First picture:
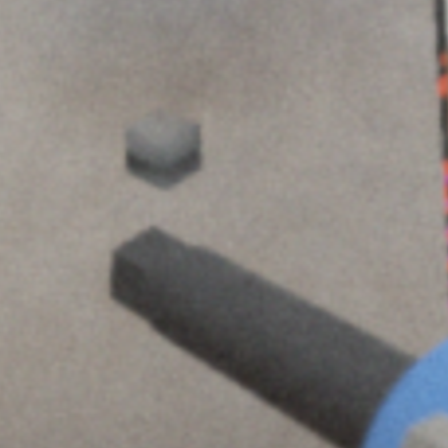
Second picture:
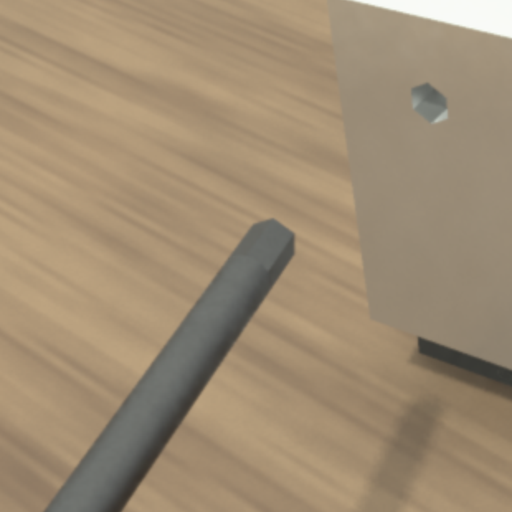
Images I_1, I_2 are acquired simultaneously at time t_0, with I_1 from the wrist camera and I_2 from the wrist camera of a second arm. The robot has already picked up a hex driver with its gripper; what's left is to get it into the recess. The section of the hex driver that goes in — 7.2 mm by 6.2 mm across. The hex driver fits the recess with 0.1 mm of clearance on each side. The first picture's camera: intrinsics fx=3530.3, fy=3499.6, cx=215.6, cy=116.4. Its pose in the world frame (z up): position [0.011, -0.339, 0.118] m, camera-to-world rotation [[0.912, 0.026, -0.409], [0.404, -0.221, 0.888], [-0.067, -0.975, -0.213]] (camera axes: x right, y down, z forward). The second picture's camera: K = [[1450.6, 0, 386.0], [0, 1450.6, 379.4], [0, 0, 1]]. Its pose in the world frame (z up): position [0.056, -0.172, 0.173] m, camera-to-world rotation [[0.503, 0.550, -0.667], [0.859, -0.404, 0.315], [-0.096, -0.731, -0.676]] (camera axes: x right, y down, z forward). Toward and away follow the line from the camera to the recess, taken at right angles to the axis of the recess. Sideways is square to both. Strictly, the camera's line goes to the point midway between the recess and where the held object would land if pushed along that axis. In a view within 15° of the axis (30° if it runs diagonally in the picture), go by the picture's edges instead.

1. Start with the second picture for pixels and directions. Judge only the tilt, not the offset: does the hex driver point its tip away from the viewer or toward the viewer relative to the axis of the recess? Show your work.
If it were straight, the hex driver would be seen about 54° from end-on
It's seen about 41° from end-on
Its back end leans 54 - 41 = 13° toward the viewer, so its tip points away from the viewer
So: away
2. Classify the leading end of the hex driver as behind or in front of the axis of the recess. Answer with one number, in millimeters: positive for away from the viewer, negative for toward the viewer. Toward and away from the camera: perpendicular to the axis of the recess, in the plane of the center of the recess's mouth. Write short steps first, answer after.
The second picture: tip at (275, 237), recess at (429, 103)
The first picture: tip at (150, 272), recess at (163, 149)
Let g be the gap along the axis, d the offset away from the second picture's camera, and s the offset downward in the second picture
s ≈ -1.1 mm
In the second picture it looks 28.3 mm out along the axis: 0.72 g + 0.7 d = 28.3
In the first picture it looks -2.2 mm across the axis (right is positive): -0.72 d + 0.7 s = -2.2
Solving: g = 37.4 mm, d = 2.0 mm
So: 2.0
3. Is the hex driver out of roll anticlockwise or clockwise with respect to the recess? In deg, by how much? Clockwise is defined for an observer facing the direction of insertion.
5 degrees clockwise
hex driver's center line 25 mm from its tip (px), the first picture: (251, 331)
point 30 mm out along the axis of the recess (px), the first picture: (175, 235)
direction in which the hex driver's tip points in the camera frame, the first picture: [-0.29, -0.12, 0.95]
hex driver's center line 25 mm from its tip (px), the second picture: (200, 343)
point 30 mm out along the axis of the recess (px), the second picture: (317, 207)
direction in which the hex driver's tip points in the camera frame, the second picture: [0.32, -0.61, 0.72]
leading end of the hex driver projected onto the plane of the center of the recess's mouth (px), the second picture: (418, 104)
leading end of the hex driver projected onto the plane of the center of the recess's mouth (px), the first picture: (139, 159)
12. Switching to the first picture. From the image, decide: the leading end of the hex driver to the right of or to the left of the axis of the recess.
left
